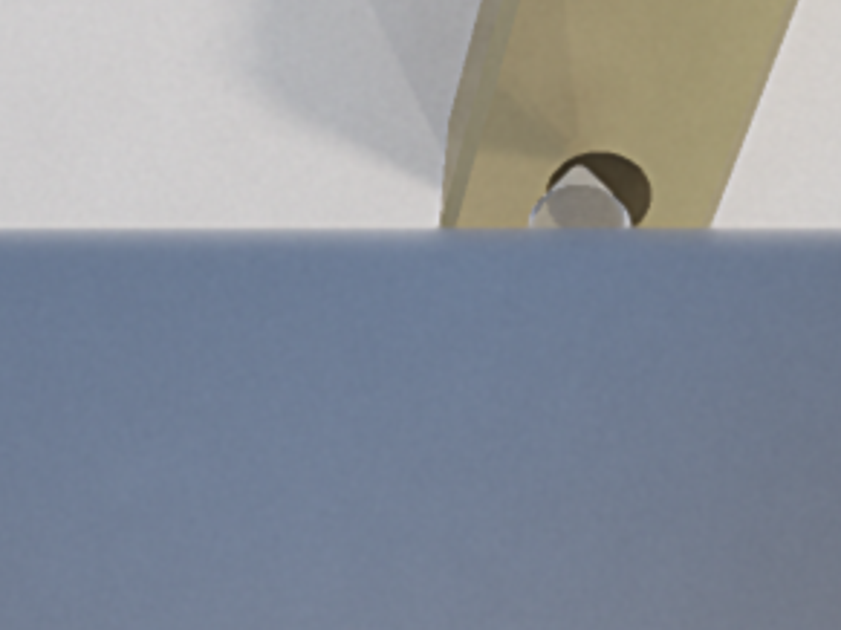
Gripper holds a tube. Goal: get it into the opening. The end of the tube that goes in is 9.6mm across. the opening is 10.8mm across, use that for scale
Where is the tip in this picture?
(579, 176)

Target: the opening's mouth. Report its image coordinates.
(598, 196)

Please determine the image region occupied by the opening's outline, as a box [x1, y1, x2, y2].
[545, 151, 651, 239]

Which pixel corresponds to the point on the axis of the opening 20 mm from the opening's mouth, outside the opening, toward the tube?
(602, 317)

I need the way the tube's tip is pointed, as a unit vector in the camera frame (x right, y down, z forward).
[0.01, -0.60, 0.80]

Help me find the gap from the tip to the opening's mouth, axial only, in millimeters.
2 mm

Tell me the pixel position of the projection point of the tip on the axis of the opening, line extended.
(599, 209)

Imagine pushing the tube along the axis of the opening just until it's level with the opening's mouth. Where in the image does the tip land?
(579, 163)

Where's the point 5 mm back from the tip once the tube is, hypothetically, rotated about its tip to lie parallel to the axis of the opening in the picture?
(579, 205)

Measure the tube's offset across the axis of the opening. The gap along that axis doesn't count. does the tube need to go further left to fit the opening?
no

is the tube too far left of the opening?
yes

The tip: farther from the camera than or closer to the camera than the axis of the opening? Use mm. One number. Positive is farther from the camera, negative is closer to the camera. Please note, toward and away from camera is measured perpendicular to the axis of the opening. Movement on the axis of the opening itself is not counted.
-4

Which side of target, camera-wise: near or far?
Near.
